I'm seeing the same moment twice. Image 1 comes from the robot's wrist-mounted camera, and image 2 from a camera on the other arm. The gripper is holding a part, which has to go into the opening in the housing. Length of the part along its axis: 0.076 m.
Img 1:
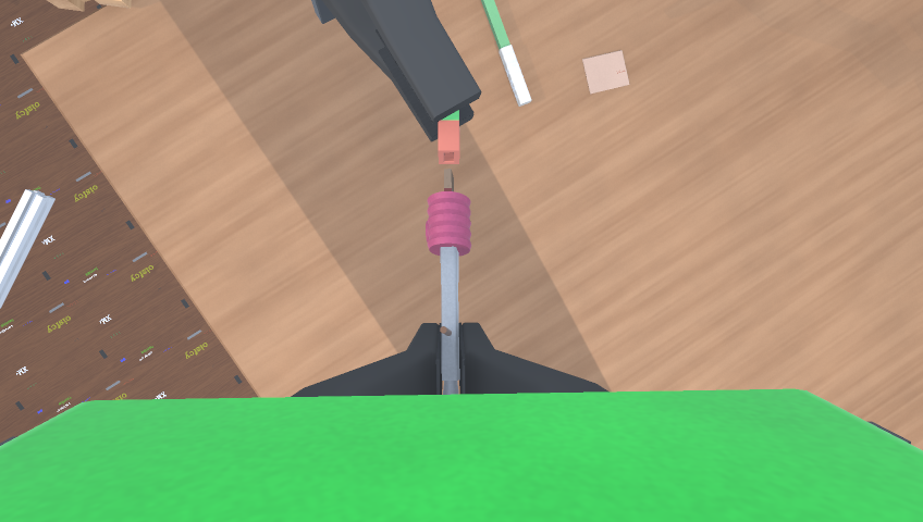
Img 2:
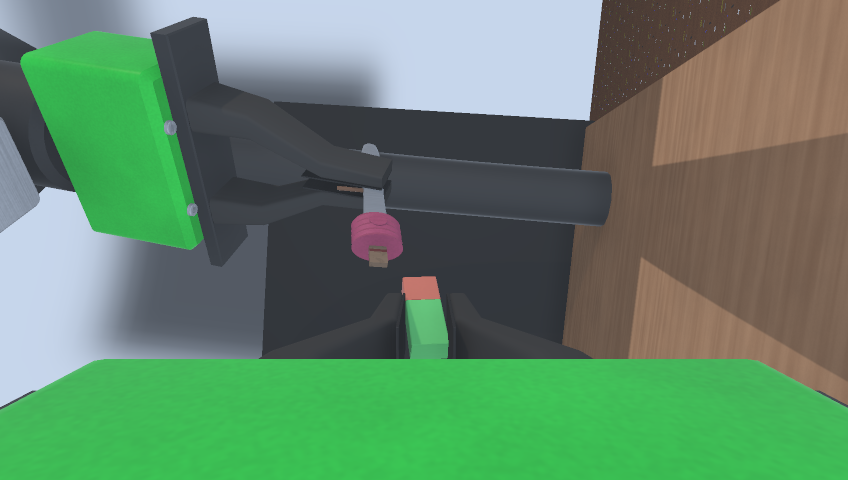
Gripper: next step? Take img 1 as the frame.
Twist the part 6 deg clockwise, as seen from its back end. Shift the part 11 mm away from the camera. Then push it straight in.
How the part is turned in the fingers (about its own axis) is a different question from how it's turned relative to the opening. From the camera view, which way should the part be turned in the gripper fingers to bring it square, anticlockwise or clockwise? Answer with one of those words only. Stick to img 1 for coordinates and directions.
clockwise
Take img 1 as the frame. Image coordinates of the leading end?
(448, 172)
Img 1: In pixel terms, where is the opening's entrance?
(449, 157)
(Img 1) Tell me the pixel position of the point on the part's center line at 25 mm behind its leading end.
(449, 269)
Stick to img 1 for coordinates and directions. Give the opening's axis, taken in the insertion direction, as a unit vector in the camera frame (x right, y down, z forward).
[-0.01, -0.98, 0.21]
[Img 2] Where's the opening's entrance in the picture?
(418, 284)
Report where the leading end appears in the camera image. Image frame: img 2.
(378, 264)
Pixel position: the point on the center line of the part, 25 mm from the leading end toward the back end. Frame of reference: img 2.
(375, 216)
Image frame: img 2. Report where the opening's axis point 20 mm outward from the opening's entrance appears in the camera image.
(411, 241)
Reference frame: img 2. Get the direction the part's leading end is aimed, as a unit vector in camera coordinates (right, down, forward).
[0.13, 0.61, -0.78]
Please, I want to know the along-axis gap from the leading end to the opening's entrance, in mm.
9
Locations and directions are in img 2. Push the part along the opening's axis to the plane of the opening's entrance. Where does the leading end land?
(380, 285)
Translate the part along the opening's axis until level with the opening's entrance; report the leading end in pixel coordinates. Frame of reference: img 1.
(448, 140)
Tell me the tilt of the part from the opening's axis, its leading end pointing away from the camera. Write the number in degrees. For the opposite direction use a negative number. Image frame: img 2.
0
